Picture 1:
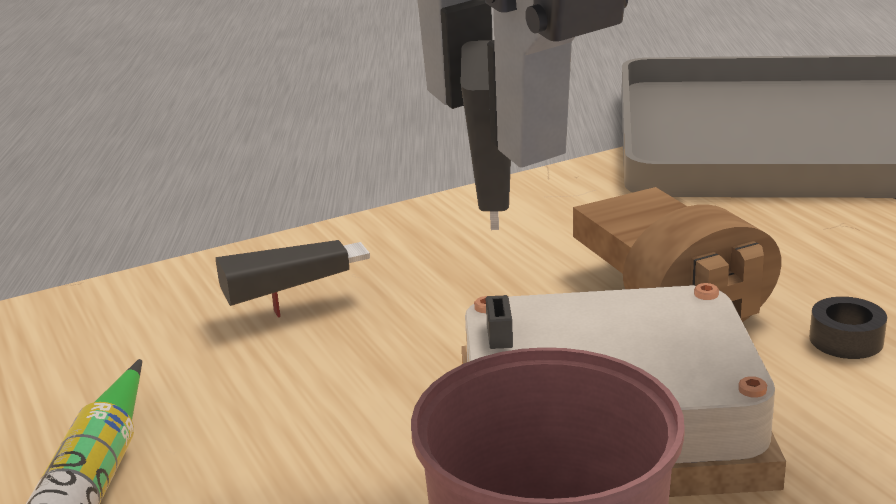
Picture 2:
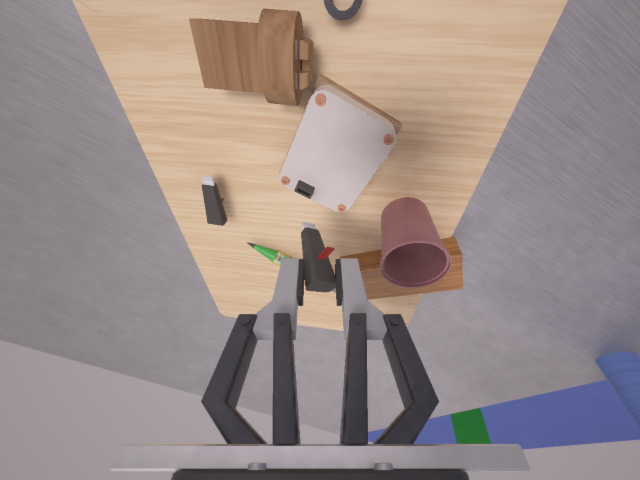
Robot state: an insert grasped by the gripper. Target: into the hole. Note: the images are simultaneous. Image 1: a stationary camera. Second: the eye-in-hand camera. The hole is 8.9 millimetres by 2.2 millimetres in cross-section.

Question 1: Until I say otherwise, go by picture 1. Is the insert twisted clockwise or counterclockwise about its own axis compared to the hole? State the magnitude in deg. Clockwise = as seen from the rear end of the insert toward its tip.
Clockwise, 5°
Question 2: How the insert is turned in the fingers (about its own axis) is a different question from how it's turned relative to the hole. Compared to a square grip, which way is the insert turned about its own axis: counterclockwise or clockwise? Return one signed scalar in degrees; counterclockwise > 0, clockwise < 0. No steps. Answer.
-31
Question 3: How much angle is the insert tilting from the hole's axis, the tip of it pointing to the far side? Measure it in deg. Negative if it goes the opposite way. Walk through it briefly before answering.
If it were straight, the insert would be seen about 65° from end-on
It's seen about 44° from end-on
Its rear end leans 65 - 44 = 21° to the near side, so its tip points to the far side
Final answer: +21
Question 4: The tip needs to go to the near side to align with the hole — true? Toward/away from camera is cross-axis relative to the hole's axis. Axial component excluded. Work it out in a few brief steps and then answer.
Picture 1: tip at (494, 216), hole at (498, 307)
Picture 2: tip at (308, 223), hole at (303, 192)
Let g be the gap along the axis, d the offset away from picture 1's camera, and s the offset to the right in picture 1
s ≈ -0.2 mm
In picture 1 it looks 19.9 mm out along the axis: 0.87 g + 0.48 d = 19.9
In picture 2 it looks 8.3 mm across the axis (right is positive): -0.98 d + 0.19 s = 8.3
Solving: g = 27.6 mm, d = -8.5 mm
Final answer: No
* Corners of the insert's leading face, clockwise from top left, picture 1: (491, 204), (498, 203), (498, 230), (491, 230)
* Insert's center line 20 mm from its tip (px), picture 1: (491, 150)
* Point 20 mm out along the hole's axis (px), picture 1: (496, 230)
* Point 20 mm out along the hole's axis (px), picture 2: (297, 209)
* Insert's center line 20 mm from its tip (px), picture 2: (314, 250)
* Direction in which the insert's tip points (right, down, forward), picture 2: [-0.19, -0.79, 0.59]
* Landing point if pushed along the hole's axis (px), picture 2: (314, 198)
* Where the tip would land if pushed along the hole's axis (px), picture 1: (498, 324)
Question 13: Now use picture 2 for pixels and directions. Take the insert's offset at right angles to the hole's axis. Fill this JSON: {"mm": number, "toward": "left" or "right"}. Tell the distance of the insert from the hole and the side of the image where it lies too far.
{"mm": 8.2, "toward": "right"}
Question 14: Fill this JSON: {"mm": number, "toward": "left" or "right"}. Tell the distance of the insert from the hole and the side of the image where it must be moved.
{"mm": 8.2, "toward": "left"}
